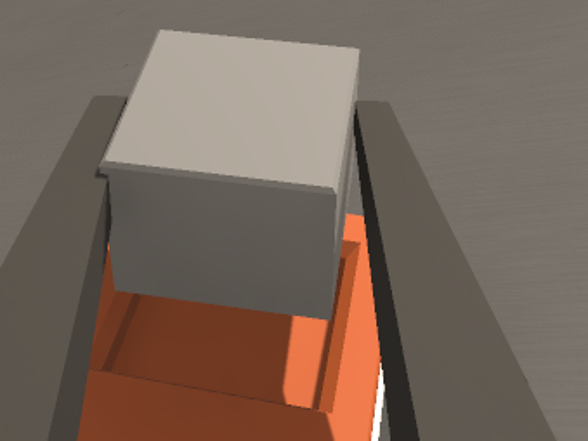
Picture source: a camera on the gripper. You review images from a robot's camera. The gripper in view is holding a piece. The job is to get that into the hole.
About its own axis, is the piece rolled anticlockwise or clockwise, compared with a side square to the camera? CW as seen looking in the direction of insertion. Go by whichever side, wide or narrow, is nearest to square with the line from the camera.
clockwise
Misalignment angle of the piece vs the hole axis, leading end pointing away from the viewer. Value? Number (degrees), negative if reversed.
+6
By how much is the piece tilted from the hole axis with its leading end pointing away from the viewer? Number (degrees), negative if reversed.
+6
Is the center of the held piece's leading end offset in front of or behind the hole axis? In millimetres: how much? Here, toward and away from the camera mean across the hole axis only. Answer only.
behind, 4.6 mm
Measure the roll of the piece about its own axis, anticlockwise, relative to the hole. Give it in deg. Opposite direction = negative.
+1
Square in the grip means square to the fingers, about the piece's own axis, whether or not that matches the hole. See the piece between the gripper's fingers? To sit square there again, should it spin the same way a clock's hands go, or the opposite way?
It should spin the opposite way to a clock's hands, by 10°.
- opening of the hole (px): [231, 300]
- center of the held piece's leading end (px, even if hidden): [241, 228]
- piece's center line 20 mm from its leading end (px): [238, 126]
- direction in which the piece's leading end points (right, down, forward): [0.02, 0.83, 0.56]
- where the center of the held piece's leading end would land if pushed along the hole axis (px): [240, 279]
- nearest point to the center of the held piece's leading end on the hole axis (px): [232, 248]
